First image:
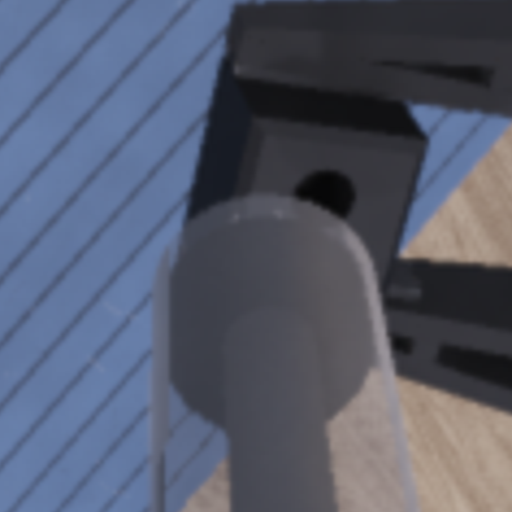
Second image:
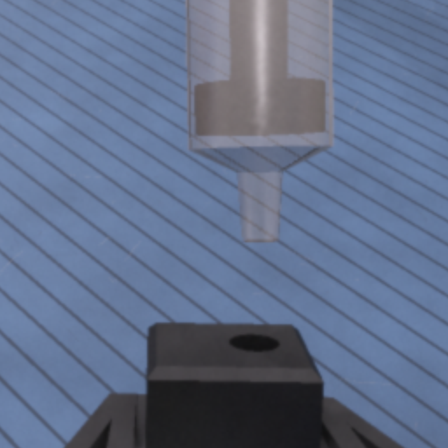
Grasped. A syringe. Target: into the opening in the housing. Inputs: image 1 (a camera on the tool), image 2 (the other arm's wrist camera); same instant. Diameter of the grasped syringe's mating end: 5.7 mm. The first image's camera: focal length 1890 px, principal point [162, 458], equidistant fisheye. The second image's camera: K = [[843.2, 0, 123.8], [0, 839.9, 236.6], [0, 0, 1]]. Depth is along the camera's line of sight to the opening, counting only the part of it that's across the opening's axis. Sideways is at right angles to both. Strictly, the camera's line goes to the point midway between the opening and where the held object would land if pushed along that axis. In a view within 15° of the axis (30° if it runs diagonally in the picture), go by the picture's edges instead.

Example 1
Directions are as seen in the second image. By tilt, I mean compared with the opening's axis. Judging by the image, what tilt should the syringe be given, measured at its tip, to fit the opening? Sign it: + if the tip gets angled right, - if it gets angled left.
-3°
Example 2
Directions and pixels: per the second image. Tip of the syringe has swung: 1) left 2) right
2
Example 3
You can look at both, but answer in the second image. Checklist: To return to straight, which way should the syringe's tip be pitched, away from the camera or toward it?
The tip should be pitched 9° away from the camera.
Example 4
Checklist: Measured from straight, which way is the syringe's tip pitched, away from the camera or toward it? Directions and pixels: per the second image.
The tip is pitched 9° toward the camera.
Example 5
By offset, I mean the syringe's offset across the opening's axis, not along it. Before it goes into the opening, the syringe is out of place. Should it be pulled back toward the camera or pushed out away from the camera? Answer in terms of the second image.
Pulled back
